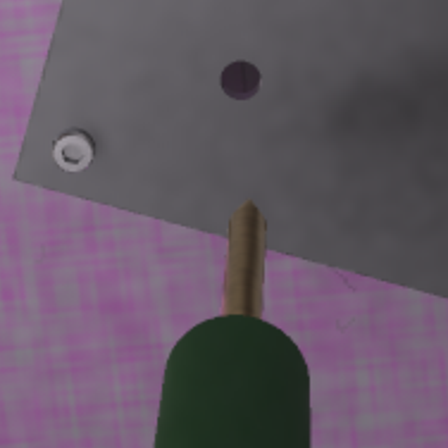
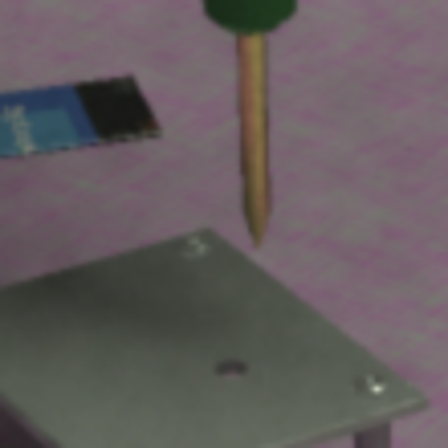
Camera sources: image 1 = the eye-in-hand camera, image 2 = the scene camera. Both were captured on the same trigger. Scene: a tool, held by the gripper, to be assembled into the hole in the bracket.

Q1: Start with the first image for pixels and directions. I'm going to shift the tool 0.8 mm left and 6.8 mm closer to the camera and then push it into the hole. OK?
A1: Yes. It's already straight, so go ahead.
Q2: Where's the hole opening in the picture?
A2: (240, 80)
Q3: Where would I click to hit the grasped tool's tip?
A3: (249, 201)
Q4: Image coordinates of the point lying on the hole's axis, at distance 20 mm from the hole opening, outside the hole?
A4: (241, 158)
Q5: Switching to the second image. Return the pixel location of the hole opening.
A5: (230, 368)
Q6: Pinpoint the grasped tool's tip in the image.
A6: (257, 248)
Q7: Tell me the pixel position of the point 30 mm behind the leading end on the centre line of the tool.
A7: (251, 42)
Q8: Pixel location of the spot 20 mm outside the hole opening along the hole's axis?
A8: (223, 233)
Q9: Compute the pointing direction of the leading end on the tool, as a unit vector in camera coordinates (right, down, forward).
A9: [-0.01, 0.86, 0.51]
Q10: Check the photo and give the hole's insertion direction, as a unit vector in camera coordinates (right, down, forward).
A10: [0.00, 0.88, 0.48]
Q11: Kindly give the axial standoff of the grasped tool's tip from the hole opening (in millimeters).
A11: 14.8 mm
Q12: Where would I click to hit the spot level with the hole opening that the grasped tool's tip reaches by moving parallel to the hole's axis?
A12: (262, 347)
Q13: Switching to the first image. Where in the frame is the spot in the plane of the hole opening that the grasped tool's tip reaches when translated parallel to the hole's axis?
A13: (248, 140)
